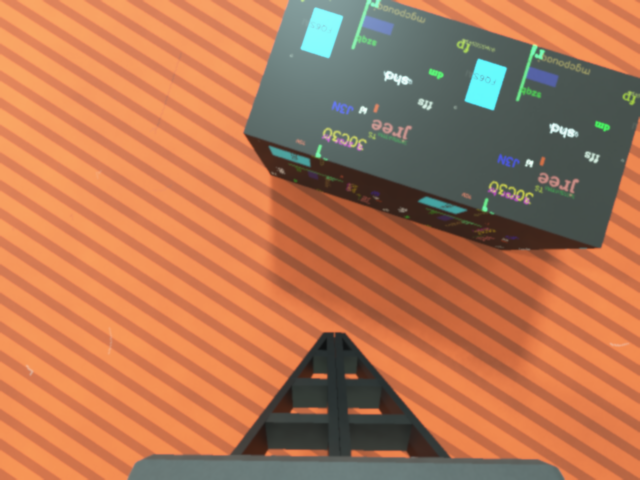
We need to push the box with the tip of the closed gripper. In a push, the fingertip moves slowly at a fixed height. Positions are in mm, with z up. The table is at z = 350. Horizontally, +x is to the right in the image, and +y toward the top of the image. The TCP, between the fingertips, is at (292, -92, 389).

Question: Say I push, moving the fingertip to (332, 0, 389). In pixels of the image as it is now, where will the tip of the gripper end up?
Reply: (419, 137)

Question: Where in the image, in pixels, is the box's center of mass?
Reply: (420, 138)

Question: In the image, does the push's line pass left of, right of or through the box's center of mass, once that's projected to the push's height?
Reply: Through it

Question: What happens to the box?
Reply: It slides along with almost no turn.

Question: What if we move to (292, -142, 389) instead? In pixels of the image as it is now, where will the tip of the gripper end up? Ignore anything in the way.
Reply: (334, 451)

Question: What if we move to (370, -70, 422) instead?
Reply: (556, 299)

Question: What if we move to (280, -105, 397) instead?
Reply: (306, 374)

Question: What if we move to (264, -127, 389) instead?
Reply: (269, 417)

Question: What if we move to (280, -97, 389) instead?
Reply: (306, 349)

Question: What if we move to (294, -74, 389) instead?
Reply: (338, 298)

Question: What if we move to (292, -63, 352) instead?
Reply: (331, 270)
